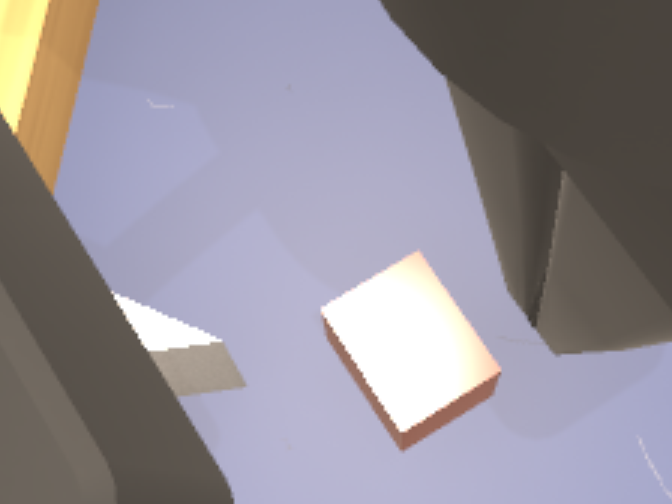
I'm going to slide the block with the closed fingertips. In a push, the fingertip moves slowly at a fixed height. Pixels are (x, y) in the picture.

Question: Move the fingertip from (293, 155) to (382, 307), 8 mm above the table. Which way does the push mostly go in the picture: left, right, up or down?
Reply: down

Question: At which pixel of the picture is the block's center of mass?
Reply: (409, 354)

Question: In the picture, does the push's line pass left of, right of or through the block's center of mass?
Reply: Through it

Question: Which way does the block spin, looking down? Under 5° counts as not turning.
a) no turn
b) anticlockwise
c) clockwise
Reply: a
